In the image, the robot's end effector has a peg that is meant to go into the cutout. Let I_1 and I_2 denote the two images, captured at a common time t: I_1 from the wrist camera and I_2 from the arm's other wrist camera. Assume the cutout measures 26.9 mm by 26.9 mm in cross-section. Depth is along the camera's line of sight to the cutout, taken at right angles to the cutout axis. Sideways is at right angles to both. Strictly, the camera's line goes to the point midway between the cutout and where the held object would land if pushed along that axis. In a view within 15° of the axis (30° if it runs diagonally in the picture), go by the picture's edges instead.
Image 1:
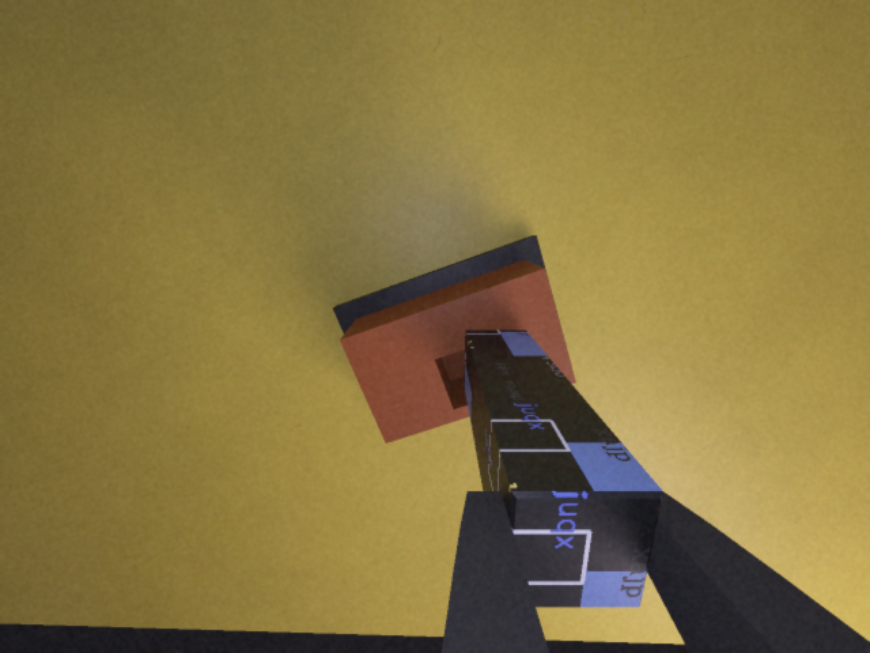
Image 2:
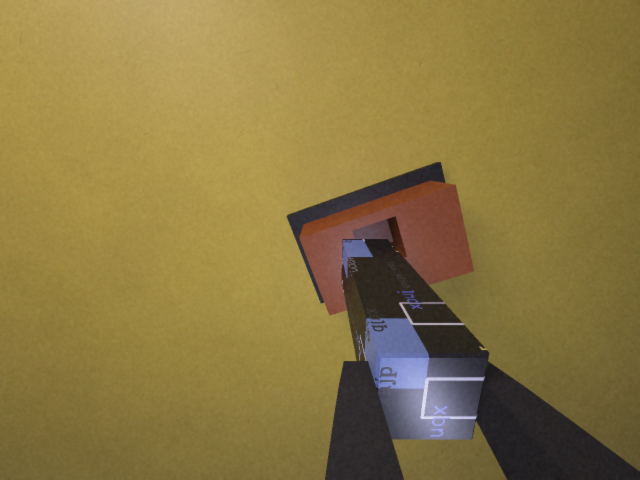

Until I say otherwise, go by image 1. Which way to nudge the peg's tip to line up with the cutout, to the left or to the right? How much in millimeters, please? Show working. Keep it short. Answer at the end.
Tip at (493, 357), cutout at (471, 376)
Gap along the axis ≈ 1.4 mm
Pushed straight in, it lands at (493, 356)
Its miss has a component of 27.0 px to the right
Scale that way ≈ 2.19 px/mm
Offset = 27.0 / 2.19 = 12.3 mm
Answer: 12.3 mm left

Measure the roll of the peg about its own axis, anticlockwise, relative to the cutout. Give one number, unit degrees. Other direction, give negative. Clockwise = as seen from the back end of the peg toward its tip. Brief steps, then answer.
Across its tip, its midline runs from (466, 357) to (521, 357)
Matched to the cutout, that would run from (467, 366) to (520, 348)
So it's rolled about 20° clockwise
Answer: -20

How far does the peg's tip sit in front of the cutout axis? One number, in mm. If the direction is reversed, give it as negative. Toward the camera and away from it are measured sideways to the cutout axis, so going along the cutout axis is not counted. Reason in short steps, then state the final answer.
Image 1: tip at (493, 357), cutout at (471, 376)
Image 2: tip at (363, 259), cutout at (379, 243)
Let g be the gap along the axis, d the offset away from image 1's camera, and s the offset to the right in image 1
s ≈ 12.4 mm
In image 1 it looks -5.4 mm out along the axis: 0.41 g + 0.91 d - 0.08 s = -5.4
In image 2 it looks 2.3 mm out along the axis: 0.35 g - 0.9 d - 0.25 s = 2.3
Solving: g = 1.4 mm, d = -5.5 mm
Answer: 5.5
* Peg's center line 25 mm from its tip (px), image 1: (504, 380)
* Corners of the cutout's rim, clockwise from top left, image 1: (434, 359), (491, 340), (507, 392), (453, 409)
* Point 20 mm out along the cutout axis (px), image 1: (477, 395)
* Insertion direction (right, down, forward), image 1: [-0.01, -0.27, 0.96]
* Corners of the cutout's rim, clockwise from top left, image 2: (351, 230), (395, 216), (407, 256), (365, 270)
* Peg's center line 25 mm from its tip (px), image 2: (371, 275)
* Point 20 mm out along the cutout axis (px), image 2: (387, 254)
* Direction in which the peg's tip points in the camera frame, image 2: [0.00, -0.27, 0.96]
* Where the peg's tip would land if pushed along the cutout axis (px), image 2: (363, 258)

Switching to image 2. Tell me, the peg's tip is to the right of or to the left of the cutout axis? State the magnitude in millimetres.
13.1 mm left

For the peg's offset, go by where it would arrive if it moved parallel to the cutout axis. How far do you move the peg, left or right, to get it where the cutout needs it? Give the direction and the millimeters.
13.1 mm right
